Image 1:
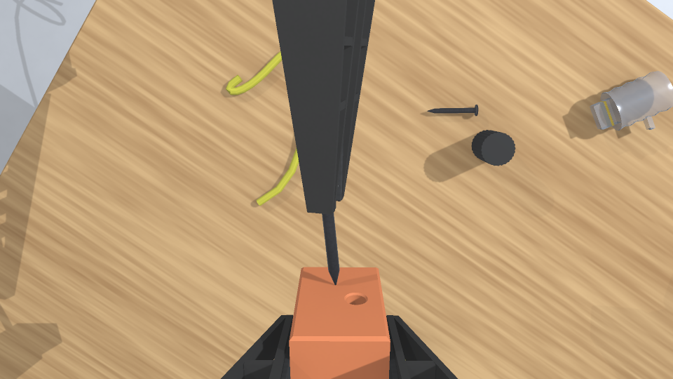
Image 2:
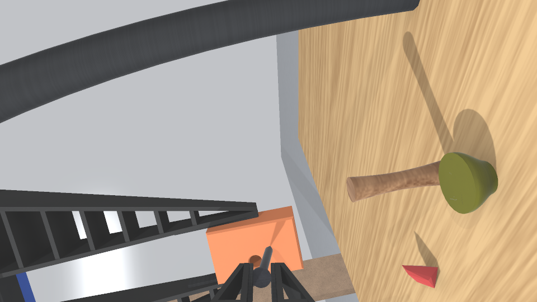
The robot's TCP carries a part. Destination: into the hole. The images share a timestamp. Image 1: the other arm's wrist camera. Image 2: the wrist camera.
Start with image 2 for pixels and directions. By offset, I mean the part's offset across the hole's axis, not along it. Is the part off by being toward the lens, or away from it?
Toward the lens, 7.9 mm.
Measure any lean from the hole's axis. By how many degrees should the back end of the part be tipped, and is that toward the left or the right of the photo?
6°, toward the right.
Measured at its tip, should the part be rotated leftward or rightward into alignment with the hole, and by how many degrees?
Leftward, 6°
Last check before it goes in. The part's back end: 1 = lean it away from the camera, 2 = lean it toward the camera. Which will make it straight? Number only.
1
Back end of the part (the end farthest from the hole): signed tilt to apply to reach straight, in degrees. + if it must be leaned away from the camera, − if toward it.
4°
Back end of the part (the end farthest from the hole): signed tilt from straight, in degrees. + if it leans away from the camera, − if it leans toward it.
-4°
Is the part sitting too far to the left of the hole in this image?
No
